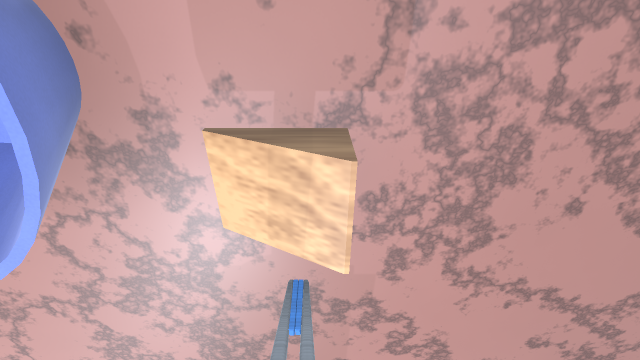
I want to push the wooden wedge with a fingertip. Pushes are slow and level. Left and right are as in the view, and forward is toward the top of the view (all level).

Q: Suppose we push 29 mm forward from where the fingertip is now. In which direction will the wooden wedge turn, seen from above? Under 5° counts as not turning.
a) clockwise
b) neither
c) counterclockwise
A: b
